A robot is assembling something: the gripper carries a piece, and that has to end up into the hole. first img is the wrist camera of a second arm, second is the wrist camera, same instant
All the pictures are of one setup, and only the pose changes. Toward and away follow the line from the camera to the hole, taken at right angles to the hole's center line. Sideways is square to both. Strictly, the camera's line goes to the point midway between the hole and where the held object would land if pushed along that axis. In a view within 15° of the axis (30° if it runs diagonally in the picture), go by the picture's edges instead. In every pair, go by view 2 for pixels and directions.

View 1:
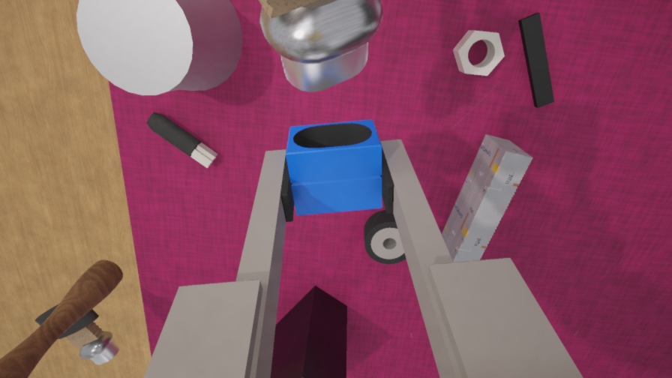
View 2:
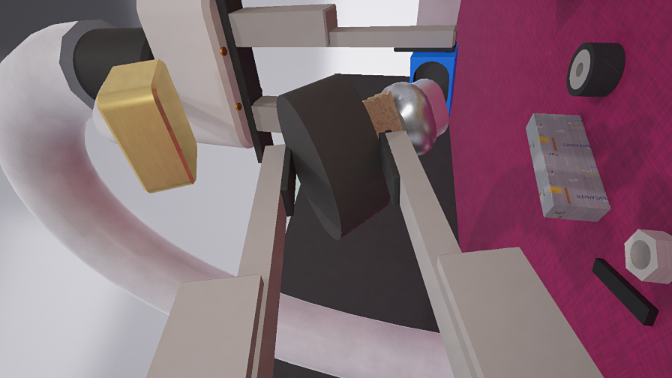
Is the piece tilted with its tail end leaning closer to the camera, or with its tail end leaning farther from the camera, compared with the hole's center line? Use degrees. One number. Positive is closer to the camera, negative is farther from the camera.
-6.5
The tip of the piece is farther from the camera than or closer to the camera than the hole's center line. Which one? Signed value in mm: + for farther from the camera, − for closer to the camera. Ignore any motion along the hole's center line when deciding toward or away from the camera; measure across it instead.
-0.6
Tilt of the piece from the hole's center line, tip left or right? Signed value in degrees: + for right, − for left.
28.6

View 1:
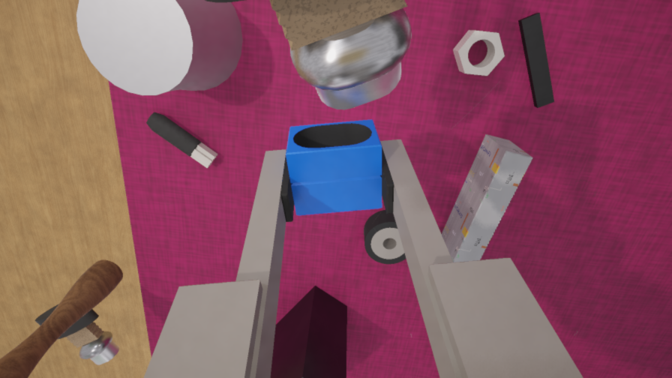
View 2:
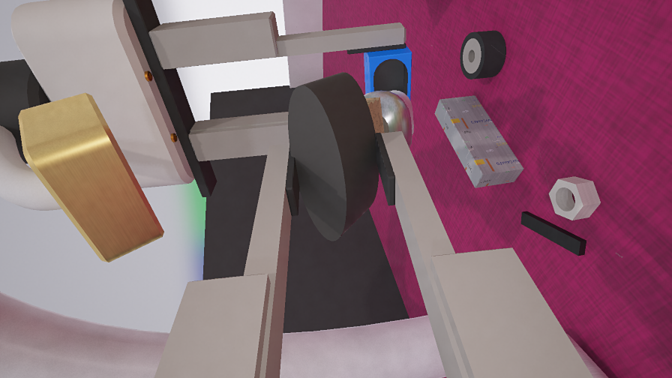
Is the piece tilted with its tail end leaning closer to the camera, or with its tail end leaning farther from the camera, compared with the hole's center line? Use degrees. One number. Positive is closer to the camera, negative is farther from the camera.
24.4
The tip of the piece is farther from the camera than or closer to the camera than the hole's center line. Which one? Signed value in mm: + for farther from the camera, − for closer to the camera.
8.9
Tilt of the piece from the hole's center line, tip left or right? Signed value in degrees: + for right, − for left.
25.5

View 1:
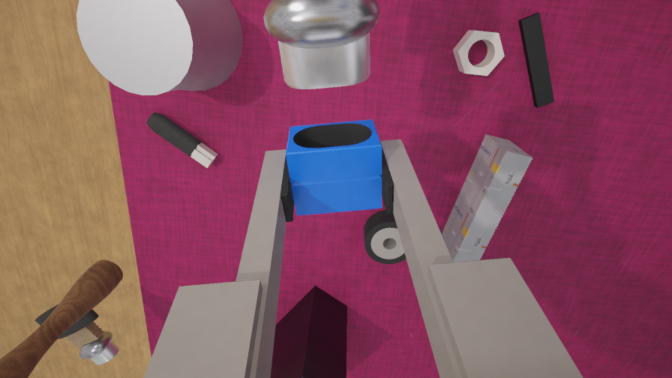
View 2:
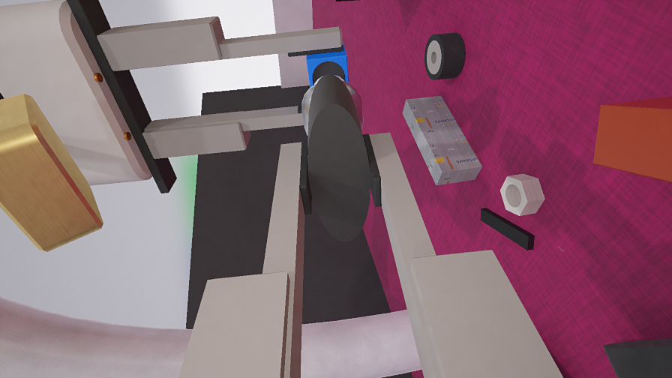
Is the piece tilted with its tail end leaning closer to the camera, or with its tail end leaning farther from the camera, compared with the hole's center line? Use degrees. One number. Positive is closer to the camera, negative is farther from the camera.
0.0
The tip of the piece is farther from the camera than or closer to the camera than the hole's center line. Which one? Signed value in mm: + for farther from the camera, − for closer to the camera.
0.0
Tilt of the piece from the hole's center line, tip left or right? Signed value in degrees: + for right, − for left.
0.0

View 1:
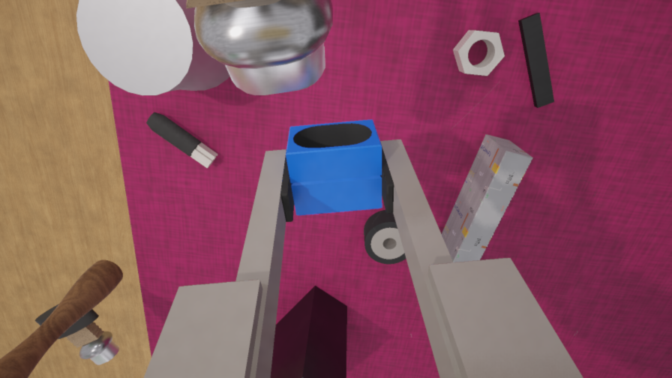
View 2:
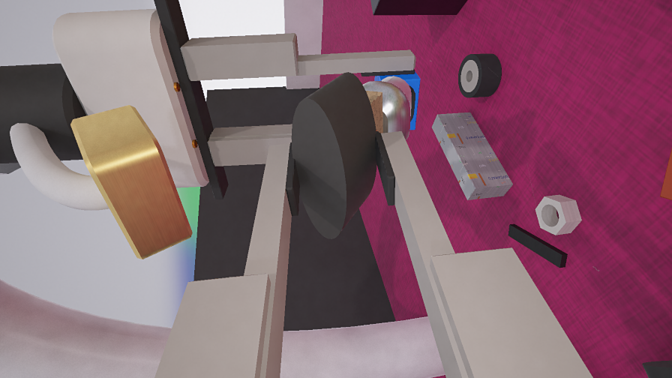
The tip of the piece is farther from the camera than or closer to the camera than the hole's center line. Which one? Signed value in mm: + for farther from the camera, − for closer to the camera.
-15.3
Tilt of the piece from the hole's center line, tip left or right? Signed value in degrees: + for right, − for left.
27.9

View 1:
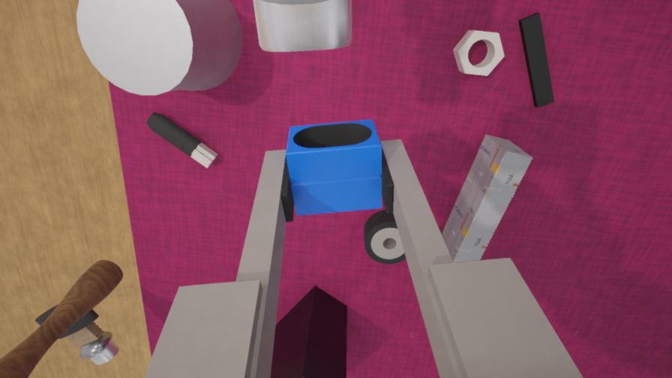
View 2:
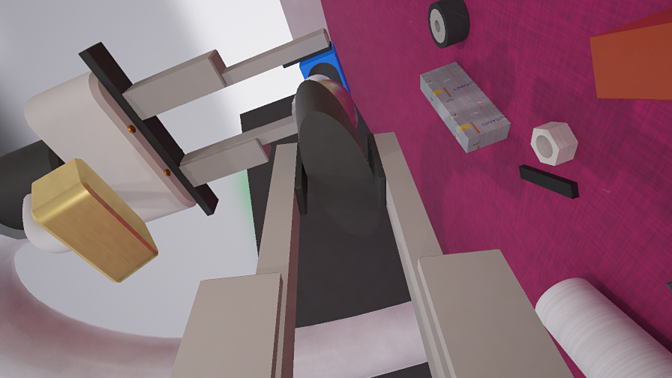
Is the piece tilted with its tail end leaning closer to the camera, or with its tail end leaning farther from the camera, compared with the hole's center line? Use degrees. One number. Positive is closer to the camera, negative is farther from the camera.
-0.6
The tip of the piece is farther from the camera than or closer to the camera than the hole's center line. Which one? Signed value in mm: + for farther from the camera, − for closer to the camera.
-4.3
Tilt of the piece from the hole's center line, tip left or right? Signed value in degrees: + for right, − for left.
-4.8

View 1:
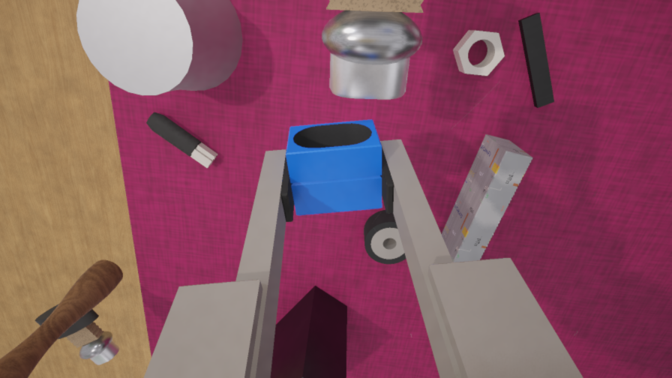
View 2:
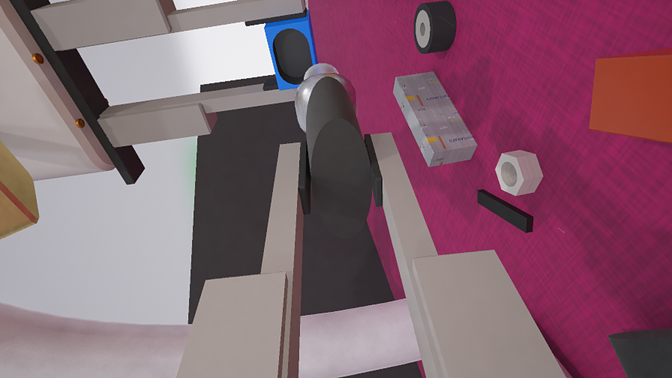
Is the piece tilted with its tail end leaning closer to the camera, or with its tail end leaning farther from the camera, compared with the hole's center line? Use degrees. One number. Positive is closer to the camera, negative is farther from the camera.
-5.4
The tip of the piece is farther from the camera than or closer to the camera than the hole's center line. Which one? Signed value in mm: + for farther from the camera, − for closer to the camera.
10.6
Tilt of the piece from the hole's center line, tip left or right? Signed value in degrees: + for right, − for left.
-4.4
